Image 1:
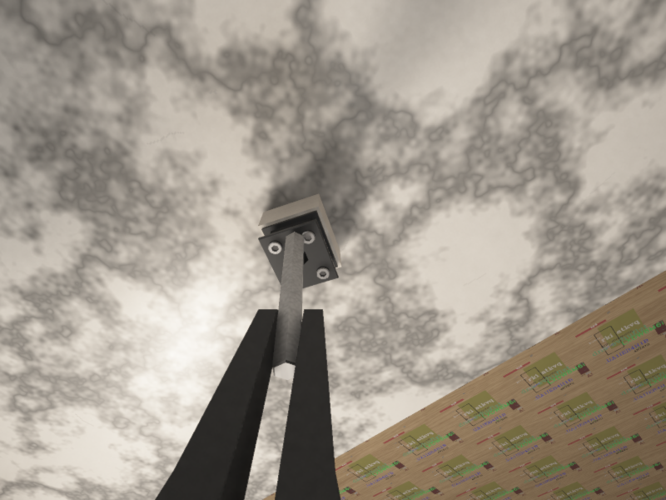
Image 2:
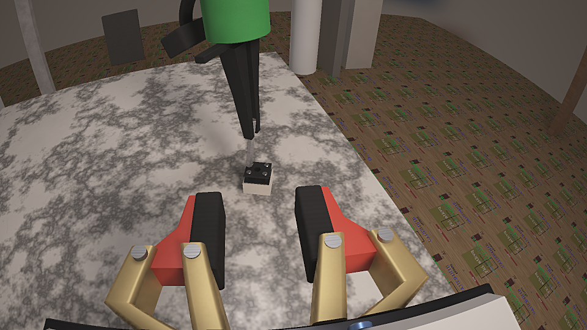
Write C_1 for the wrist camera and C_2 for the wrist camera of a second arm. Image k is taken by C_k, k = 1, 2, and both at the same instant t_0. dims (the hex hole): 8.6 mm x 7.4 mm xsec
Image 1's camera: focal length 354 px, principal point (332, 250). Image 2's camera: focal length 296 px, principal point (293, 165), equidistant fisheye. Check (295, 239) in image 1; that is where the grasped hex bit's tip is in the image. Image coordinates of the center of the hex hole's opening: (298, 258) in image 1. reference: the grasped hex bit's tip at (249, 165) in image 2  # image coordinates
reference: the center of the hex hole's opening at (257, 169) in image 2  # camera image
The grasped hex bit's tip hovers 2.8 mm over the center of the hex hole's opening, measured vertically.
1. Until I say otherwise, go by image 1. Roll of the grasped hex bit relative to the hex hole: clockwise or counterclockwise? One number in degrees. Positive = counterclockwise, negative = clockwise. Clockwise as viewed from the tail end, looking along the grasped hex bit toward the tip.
-19
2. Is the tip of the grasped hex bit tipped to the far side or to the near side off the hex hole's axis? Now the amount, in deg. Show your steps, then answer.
If it were straight, the grasped hex bit would be seen about 27° from end-on
It's seen about 32° from end-on
Its tail end leans 32 - 27 = 5° to the far side, so its tip points to the near side
So: Near side, 5°
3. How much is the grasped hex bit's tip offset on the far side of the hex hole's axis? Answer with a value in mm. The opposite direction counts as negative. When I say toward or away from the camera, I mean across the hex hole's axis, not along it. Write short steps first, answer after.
Image 1: tip at (295, 239), hex hole at (298, 258)
Image 2: tip at (249, 165), hex hole at (257, 169)
Let g be the gap along the axis, d the offset away from image 1's camera, and s the offset to the right in image 1
s ≈ -2.4 mm
In image 1 it looks -7.3 mm out along the axis: 0.49 g + 0.87 d + 0.01 s = -7.3
In image 2 it looks 4.9 mm out along the axis: 0.73 g - 0.42 d + 0.53 s = 4.9
Solving: g = 2.8 mm, d = -9.9 mm
So: -9.9
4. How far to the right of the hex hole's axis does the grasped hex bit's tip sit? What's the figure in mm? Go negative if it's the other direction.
-2.4
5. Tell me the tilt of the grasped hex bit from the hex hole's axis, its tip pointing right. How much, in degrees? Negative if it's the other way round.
-2
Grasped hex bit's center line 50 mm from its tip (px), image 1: (289, 332)
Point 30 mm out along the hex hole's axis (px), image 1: (293, 300)
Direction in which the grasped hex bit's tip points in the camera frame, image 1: [-0.06, -0.55, 0.83]
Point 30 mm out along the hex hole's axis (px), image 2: (256, 148)
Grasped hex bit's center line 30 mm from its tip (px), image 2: (250, 145)
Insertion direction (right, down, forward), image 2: [-0.06, 0.74, 0.67]
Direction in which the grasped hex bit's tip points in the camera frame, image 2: [-0.15, 0.73, 0.67]
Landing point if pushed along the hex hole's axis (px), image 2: (249, 167)
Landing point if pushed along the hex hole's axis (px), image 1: (295, 236)
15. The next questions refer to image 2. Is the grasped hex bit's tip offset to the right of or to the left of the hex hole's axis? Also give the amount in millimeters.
Left, 9.2 mm
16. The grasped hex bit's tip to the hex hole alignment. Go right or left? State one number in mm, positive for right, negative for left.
9.2
